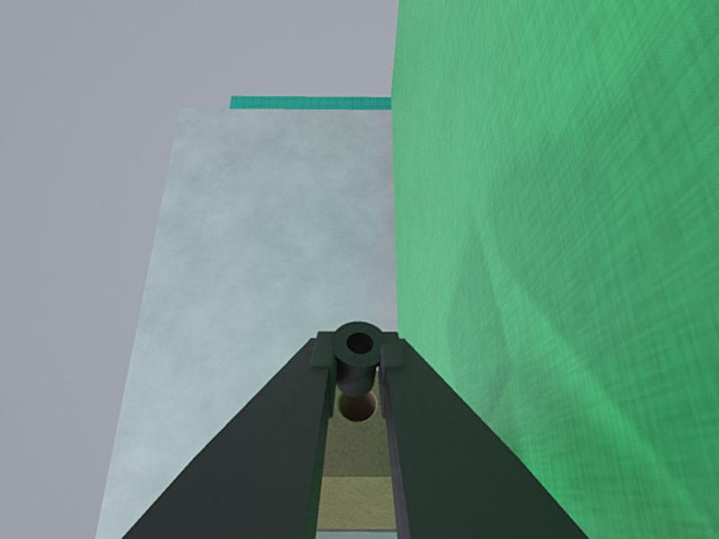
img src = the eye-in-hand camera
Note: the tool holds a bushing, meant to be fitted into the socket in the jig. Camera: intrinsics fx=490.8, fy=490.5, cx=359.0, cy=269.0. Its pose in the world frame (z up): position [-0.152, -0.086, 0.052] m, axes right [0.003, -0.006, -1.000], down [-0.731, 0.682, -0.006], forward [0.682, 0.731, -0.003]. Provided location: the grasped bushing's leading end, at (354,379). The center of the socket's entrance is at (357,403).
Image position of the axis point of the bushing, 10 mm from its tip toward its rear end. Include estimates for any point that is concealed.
(357,359)
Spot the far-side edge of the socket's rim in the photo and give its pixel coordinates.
(357,387)
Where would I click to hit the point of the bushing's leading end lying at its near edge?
(354,397)
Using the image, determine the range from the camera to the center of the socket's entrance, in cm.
15.6 cm
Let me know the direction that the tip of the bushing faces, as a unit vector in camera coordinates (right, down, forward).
[-0.08, 0.72, 0.69]
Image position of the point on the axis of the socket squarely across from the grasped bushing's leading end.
(357,379)
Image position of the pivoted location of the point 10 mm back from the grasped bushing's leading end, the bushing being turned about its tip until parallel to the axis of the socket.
(354,360)
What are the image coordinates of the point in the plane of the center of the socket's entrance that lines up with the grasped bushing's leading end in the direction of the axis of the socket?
(355,404)
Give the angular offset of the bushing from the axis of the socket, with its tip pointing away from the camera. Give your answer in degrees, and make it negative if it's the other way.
-3
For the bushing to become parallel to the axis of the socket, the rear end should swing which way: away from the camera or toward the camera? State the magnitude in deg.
3° toward
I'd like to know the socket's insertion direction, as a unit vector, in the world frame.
[0.00, 1.00, 0.00]
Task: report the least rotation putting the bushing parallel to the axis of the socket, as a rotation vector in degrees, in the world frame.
[-4, 0, -3]
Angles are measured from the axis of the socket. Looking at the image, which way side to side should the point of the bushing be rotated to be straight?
Right
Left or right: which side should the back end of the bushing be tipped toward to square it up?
Left
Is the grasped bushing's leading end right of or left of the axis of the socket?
Left
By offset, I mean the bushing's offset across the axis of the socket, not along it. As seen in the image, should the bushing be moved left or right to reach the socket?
Right
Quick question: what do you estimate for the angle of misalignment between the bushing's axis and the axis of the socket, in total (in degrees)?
6
